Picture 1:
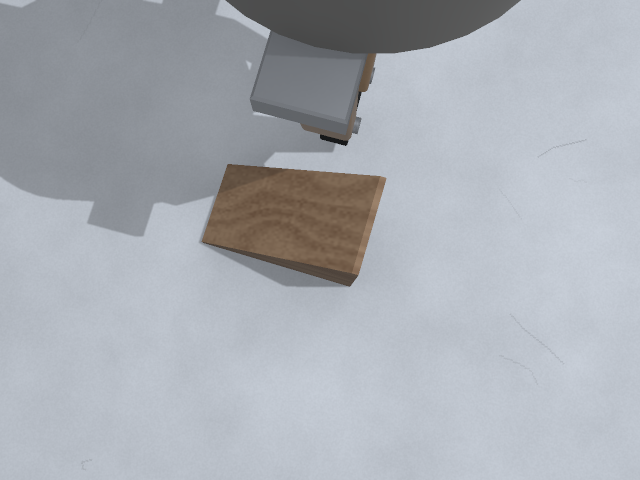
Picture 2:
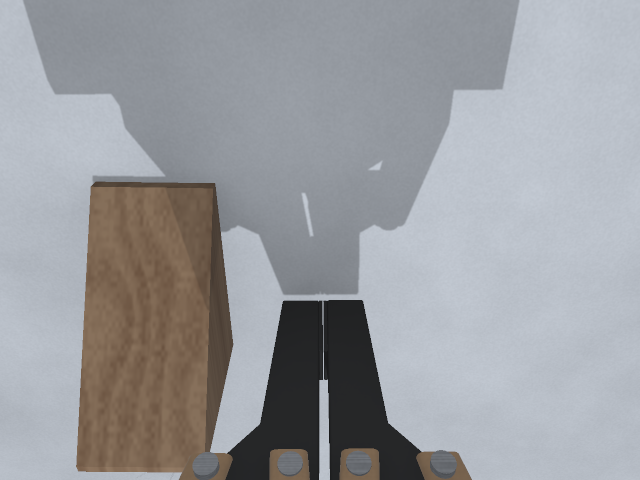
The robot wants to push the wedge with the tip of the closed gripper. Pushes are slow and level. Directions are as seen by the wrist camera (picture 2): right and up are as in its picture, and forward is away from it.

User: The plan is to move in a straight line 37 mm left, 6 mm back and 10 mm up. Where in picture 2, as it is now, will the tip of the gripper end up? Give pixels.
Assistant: (182, 280)

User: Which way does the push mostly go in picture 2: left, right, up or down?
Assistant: left

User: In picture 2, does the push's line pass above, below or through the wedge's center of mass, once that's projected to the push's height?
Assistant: Above it

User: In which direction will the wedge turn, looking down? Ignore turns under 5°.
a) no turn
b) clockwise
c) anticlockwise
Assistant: c

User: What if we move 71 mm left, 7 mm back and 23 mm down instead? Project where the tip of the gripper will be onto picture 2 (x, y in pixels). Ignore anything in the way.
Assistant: (50, 405)

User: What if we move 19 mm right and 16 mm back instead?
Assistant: (400, 324)
